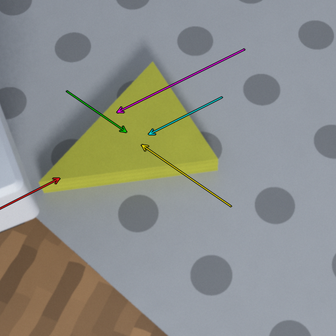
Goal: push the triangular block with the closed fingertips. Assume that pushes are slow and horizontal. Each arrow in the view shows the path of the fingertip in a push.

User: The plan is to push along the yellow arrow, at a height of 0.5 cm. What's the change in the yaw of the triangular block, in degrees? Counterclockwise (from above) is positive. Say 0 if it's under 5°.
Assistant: 16
